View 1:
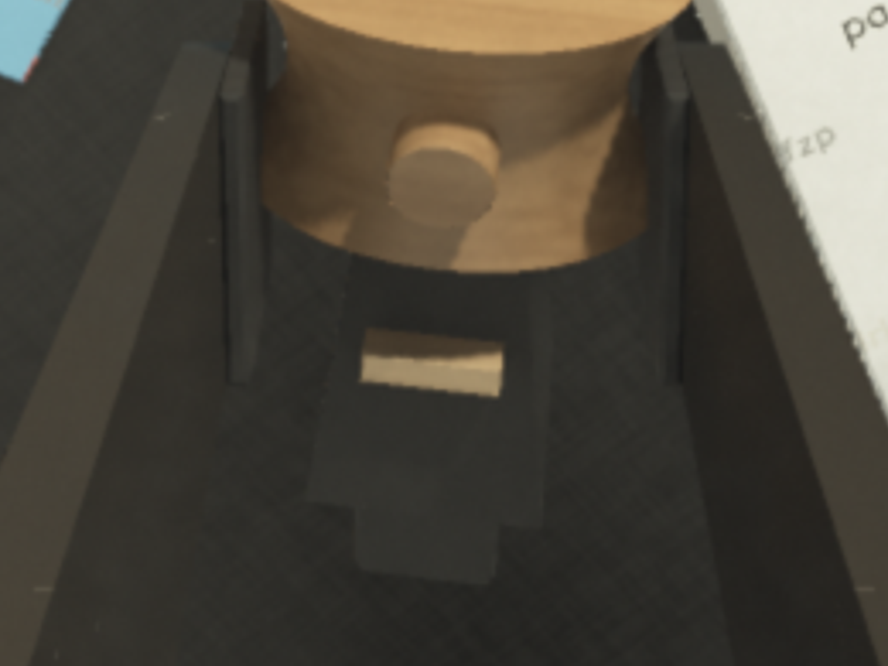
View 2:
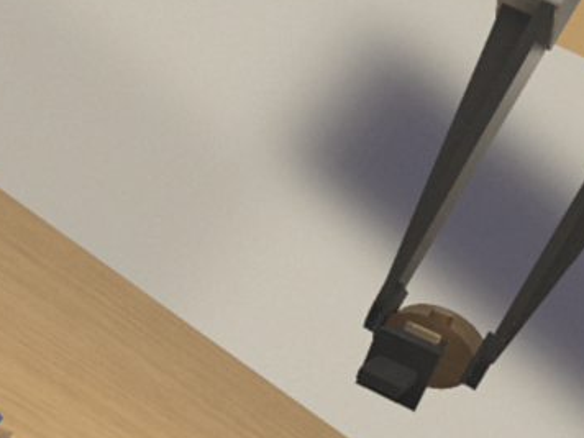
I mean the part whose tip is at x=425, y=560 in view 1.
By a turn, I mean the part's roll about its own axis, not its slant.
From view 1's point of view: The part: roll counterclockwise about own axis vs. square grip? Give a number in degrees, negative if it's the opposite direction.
-6

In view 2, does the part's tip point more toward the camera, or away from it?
toward

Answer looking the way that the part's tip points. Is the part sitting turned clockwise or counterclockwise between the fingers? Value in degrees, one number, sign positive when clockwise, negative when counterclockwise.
6

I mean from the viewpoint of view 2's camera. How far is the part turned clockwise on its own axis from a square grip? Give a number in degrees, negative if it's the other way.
-6

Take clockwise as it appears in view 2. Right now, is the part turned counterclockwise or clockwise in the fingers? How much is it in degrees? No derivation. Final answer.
counterclockwise, 6°

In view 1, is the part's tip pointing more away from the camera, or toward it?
away
